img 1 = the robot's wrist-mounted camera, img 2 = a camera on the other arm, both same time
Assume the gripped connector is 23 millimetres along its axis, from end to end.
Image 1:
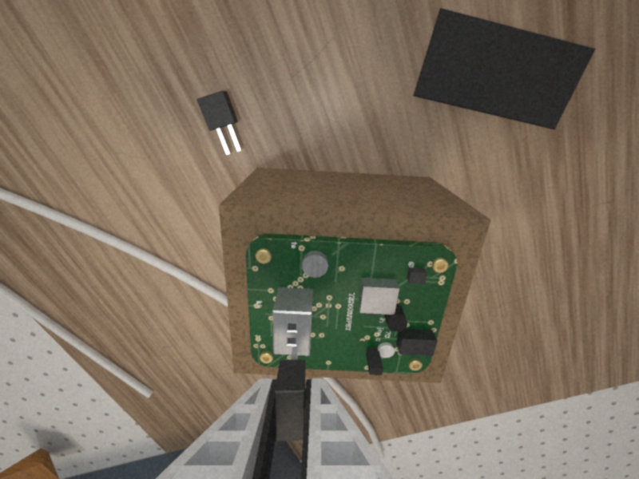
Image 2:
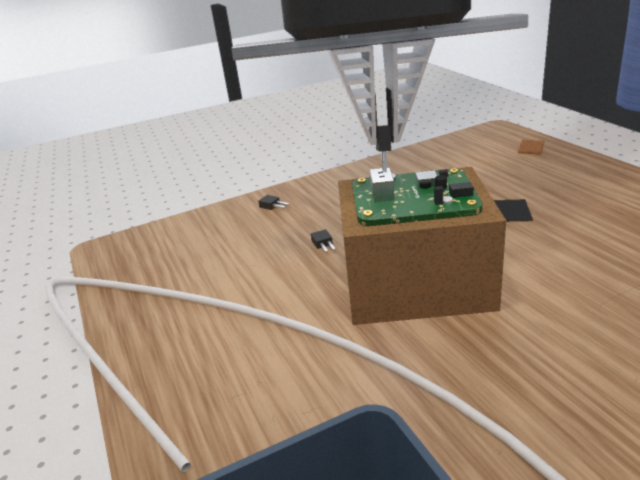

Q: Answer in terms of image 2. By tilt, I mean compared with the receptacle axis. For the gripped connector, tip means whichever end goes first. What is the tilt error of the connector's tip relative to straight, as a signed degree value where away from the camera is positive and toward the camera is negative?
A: -17°

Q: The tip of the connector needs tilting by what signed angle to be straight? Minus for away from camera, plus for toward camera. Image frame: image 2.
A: -17°

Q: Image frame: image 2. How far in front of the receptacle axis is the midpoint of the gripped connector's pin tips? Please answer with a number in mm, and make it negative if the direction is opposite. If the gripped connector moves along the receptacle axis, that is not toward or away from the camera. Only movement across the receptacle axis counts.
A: 5

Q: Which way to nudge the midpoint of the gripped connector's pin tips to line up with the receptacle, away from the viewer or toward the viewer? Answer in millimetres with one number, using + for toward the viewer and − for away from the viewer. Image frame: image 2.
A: -5

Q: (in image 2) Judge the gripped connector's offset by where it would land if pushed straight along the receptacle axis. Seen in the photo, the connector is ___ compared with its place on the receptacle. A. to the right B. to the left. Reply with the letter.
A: A

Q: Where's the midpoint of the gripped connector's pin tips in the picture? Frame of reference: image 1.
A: [295, 357]

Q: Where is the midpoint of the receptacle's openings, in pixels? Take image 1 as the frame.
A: [291, 334]

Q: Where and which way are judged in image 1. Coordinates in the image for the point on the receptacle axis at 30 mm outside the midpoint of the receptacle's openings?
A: [276, 444]

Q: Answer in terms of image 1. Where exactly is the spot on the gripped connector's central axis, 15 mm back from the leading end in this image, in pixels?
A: [292, 391]

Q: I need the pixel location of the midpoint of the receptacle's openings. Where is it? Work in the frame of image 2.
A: [381, 174]

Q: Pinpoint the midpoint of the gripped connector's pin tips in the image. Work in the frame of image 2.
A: [384, 171]

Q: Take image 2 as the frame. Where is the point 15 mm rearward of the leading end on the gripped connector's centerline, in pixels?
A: [383, 142]

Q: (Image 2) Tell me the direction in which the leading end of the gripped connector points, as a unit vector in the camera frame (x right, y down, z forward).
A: [0.08, 0.97, 0.22]

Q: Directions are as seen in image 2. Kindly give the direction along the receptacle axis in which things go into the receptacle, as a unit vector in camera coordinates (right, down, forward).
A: [0.11, 0.86, 0.50]

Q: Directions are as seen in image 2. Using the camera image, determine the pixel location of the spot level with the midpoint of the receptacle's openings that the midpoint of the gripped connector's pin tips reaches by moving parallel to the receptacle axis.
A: [385, 178]

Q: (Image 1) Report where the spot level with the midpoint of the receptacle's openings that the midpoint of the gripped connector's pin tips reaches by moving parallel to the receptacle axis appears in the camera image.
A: [296, 348]

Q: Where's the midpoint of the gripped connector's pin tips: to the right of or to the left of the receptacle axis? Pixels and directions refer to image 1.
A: Right

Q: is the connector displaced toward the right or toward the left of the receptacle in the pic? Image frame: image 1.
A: toward the right
